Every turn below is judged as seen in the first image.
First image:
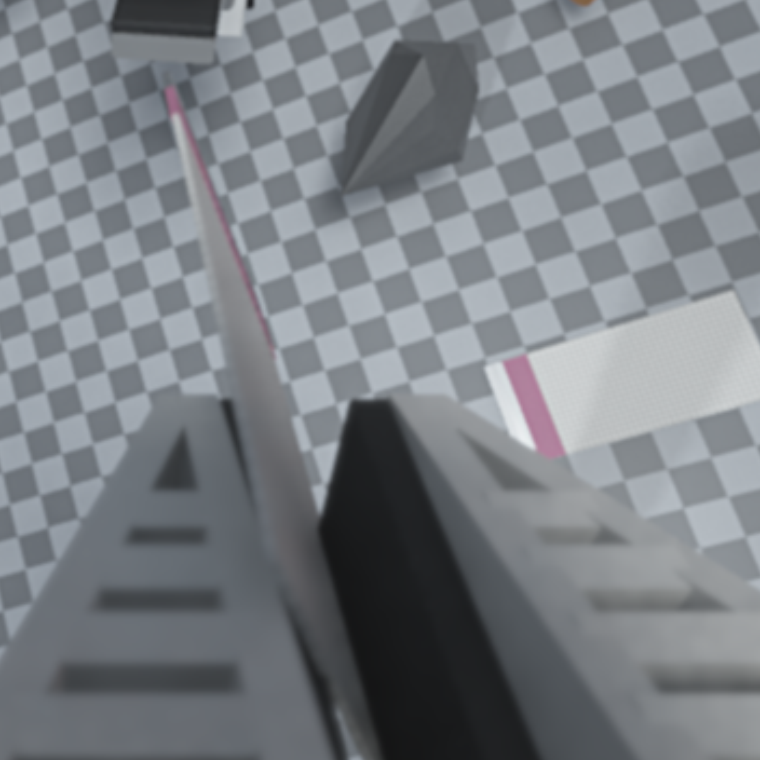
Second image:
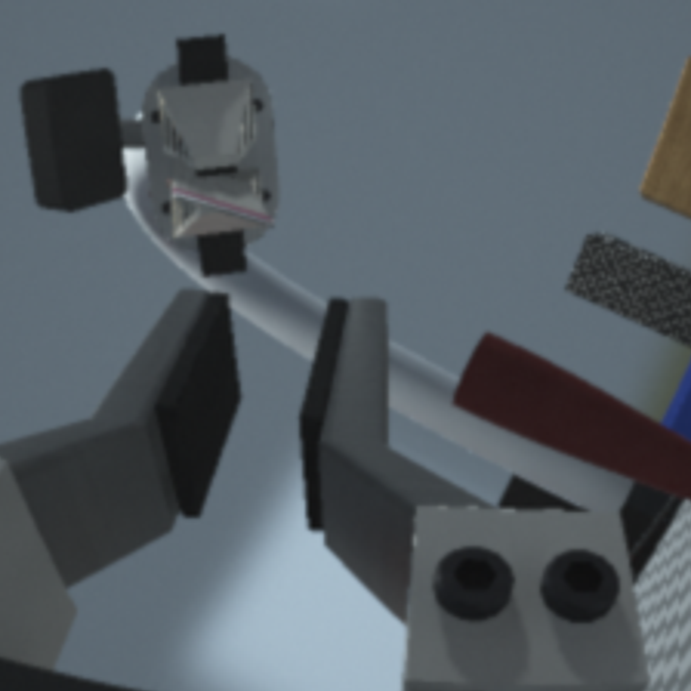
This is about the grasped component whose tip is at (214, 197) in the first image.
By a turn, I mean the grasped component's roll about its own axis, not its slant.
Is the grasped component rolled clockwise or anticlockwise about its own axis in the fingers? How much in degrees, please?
25° anticlockwise
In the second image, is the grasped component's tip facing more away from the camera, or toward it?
Toward
